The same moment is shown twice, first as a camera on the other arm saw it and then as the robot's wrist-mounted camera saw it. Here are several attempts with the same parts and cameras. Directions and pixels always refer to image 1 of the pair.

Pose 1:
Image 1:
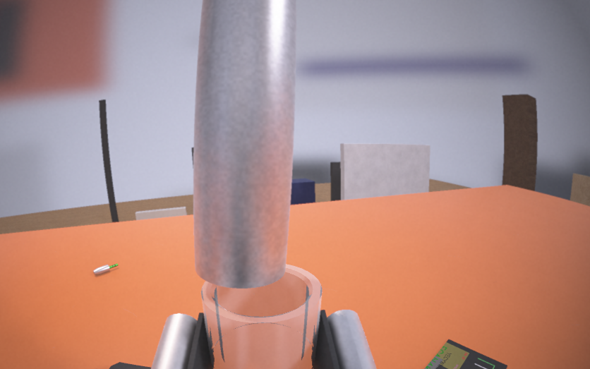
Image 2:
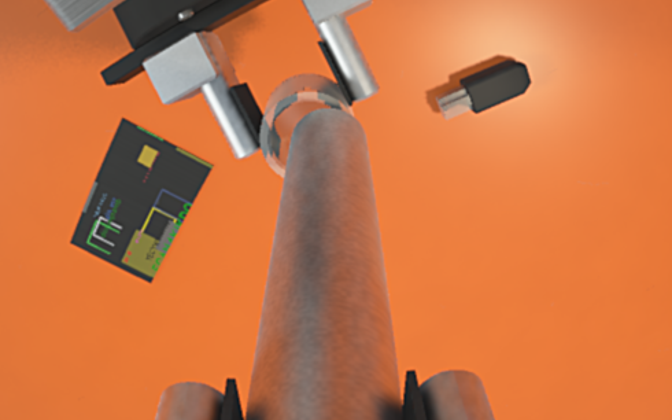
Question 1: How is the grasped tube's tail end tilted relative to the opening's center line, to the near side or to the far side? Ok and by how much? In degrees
far side, 1°
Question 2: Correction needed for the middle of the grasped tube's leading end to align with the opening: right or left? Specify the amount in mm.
right, 5.1 mm
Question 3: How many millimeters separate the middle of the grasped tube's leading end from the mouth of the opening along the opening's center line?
4.6 mm

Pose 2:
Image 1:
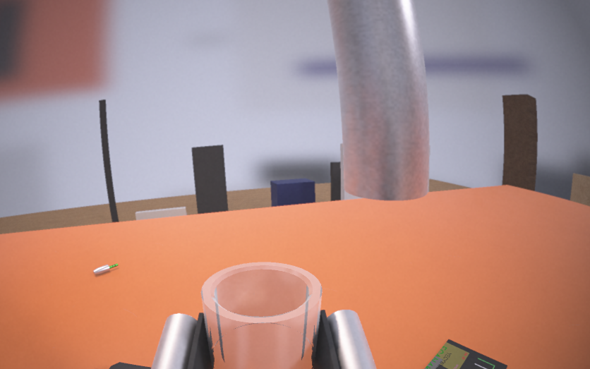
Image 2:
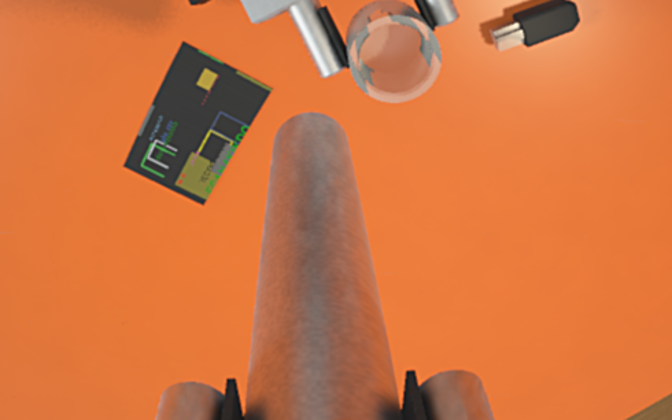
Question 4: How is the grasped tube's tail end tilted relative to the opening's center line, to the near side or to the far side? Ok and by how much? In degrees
near side, 5°
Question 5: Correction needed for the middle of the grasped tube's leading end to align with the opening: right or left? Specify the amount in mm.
left, 30.4 mm
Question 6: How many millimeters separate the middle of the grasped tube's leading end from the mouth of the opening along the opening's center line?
23.0 mm

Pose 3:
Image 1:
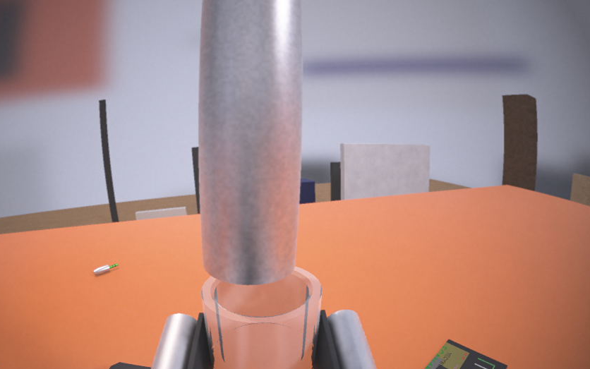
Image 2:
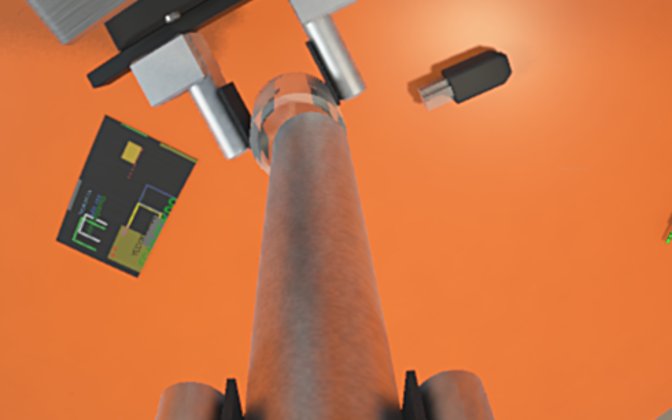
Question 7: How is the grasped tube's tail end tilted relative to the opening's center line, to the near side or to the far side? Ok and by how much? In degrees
near side, 1°
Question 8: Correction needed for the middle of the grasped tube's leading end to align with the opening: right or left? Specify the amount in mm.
right, 2.9 mm
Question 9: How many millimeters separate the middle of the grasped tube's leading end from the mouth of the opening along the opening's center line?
6.2 mm

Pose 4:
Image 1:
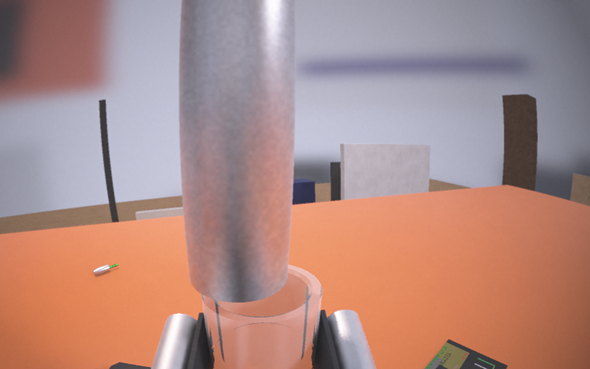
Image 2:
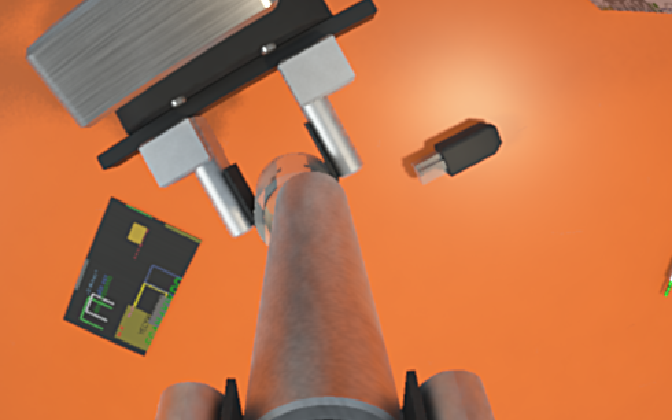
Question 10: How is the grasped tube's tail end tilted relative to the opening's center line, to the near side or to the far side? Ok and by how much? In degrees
near side, 4°
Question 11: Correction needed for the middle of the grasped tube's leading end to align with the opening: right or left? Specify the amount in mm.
right, 5.3 mm
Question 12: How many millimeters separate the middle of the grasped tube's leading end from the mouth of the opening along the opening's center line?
5.5 mm

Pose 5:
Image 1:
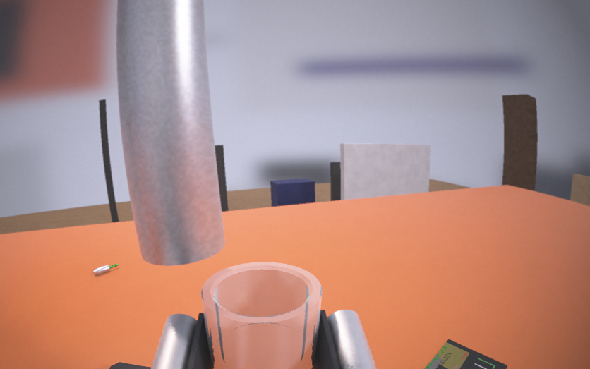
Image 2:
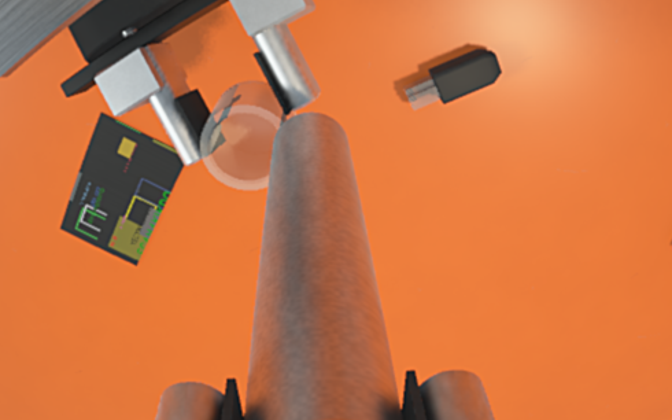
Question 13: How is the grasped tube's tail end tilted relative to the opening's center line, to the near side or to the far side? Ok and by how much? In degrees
0°
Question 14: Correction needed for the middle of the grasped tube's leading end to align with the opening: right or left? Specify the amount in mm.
right, 19.1 mm
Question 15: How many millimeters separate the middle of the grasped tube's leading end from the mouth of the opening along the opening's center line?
8.7 mm
